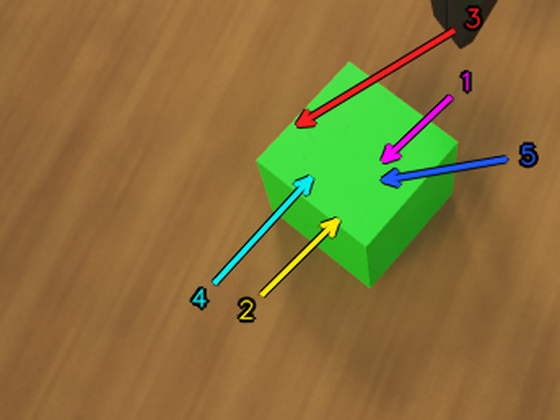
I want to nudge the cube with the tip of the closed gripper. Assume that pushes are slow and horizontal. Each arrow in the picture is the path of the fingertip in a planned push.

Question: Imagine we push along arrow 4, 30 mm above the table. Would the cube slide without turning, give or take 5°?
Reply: No
